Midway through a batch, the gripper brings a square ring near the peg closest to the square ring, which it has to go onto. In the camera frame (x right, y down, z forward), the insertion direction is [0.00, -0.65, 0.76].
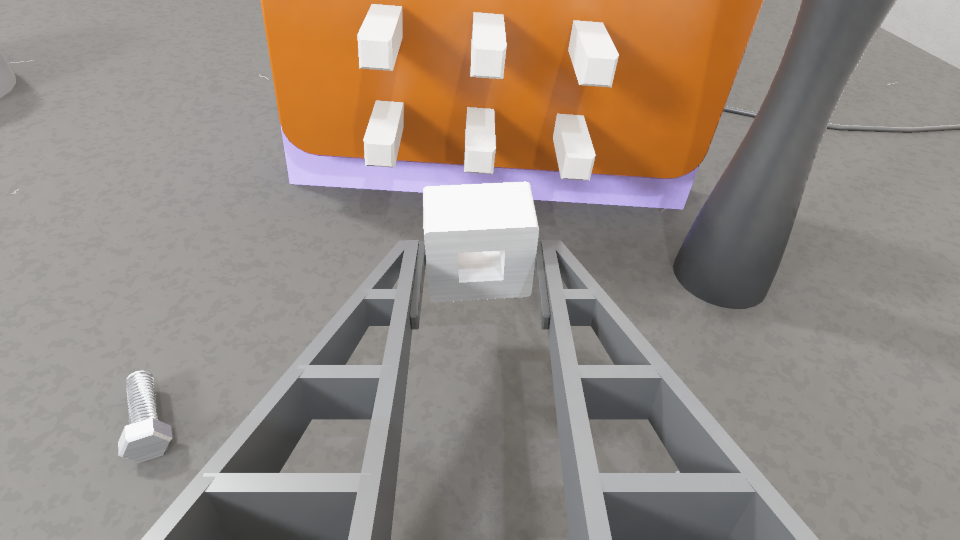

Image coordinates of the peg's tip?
(479, 161)

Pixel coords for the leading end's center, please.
(476, 221)

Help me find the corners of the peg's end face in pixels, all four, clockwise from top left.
(468, 150), (492, 152), (490, 173), (467, 171)

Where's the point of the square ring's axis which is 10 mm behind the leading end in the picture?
(479, 250)

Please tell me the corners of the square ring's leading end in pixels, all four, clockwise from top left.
(422, 185), (530, 180), (523, 252), (429, 257)

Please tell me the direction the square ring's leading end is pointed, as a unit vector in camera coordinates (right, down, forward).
[-0.08, -0.77, 0.64]

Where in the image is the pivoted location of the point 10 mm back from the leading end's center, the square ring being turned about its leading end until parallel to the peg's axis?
(476, 245)

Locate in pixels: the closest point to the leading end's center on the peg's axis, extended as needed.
(479, 225)

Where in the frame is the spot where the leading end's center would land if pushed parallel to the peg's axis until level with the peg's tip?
(477, 158)

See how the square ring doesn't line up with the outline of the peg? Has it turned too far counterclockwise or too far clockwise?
counterclockwise

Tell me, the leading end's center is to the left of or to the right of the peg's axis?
Left

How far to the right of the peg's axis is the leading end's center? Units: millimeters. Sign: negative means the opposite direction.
-0.8

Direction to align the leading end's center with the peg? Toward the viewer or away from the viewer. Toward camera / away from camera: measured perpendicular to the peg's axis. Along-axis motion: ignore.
Away

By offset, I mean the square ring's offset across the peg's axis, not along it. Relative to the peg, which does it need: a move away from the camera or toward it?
away

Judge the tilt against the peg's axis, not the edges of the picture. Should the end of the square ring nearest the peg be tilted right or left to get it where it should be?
right

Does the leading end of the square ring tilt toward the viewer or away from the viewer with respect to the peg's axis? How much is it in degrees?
10° toward

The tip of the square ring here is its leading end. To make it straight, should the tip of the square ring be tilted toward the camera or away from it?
The tip should be tilted 10° away from the camera.

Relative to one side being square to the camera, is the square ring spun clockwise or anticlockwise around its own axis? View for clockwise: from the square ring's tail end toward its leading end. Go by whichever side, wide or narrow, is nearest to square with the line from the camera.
Clockwise
